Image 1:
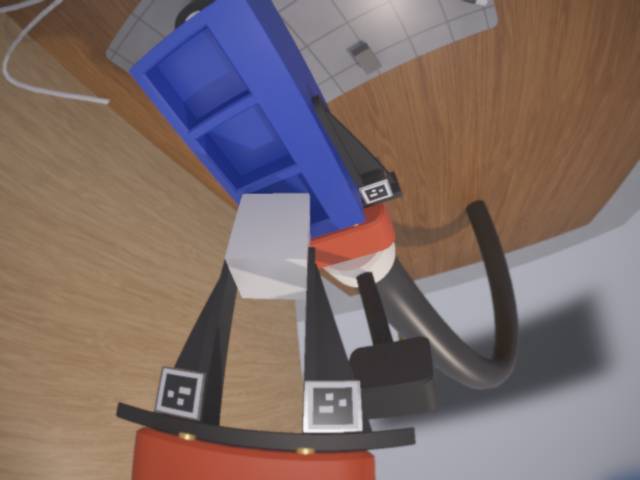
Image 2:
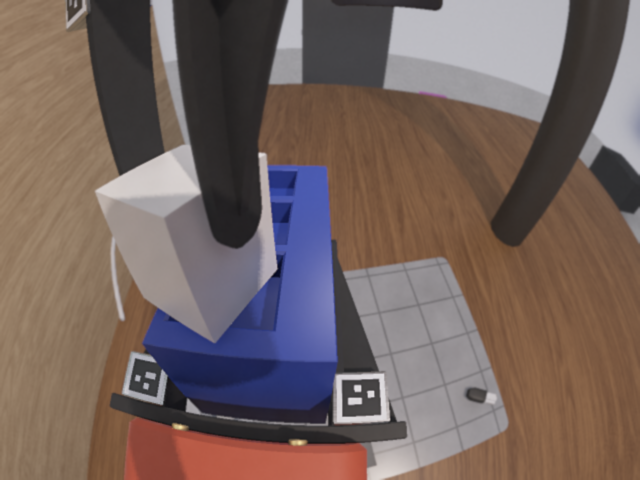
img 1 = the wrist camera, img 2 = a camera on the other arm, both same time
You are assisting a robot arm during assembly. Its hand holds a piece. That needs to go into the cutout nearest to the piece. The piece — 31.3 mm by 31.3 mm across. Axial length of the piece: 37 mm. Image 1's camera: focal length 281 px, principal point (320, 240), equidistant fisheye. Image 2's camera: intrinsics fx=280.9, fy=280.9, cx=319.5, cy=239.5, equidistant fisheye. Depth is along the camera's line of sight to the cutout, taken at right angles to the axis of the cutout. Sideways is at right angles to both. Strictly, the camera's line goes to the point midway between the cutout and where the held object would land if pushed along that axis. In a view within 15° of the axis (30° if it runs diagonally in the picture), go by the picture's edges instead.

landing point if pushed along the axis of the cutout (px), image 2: (209, 287)
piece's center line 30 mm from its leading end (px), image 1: (271, 266)
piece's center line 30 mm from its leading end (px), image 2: (182, 197)
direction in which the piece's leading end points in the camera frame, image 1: [0.00, -0.76, 0.65]
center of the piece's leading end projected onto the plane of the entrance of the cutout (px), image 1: (278, 215)
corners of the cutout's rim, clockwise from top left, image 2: (198, 249), (283, 252), (272, 328), (166, 318)
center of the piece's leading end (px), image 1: (278, 217)

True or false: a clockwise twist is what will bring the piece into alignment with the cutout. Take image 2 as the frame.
False
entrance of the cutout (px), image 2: (228, 283)
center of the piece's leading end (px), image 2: (208, 284)
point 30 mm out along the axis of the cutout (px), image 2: (209, 197)
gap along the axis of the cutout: 1.4 mm
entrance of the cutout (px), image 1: (286, 209)
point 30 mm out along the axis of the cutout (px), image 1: (282, 257)

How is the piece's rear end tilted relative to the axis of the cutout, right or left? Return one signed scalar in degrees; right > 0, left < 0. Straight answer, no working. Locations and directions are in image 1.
-1

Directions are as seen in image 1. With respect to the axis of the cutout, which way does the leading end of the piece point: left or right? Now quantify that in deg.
right, 1°

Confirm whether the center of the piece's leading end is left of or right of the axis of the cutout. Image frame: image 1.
left

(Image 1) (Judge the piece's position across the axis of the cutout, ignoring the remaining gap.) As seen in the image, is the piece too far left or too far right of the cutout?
Too far left

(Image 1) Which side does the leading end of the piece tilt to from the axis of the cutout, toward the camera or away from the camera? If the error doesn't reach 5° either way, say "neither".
neither
